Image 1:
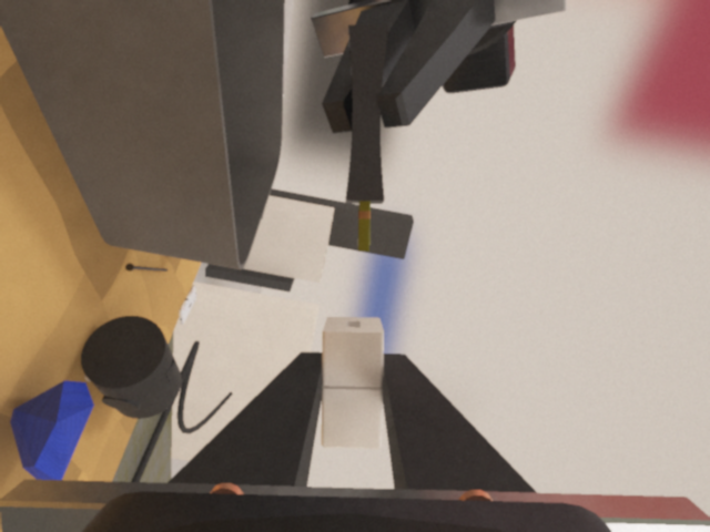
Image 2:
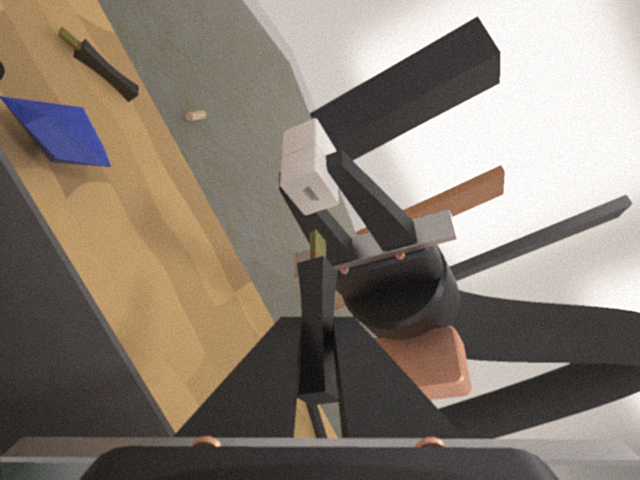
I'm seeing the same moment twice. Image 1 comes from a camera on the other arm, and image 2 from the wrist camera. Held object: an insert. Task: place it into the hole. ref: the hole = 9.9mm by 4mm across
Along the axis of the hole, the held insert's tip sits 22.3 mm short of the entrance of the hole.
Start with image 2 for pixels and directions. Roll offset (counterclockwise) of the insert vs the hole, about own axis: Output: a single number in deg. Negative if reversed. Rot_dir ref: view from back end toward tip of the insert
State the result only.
0

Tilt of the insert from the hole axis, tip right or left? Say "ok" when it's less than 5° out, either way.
ok

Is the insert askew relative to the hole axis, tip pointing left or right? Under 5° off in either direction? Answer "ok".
ok

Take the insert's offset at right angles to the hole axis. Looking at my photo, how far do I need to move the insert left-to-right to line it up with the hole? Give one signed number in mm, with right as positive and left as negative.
-2.9 mm

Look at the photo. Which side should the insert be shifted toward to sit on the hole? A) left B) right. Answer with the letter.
A

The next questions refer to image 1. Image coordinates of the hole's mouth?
[353, 324]

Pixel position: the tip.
[363, 251]

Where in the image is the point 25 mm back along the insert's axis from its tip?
[365, 165]

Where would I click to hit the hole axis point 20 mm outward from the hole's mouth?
[354, 258]

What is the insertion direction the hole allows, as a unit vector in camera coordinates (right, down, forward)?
[-0.01, 1.00, 0.07]

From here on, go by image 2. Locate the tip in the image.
[317, 236]

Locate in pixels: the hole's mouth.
[310, 194]

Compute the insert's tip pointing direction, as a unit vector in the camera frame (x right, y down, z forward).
[0.00, -0.81, 0.58]

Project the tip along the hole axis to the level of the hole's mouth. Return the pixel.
[317, 194]

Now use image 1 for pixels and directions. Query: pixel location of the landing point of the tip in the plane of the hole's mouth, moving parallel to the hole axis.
[362, 325]
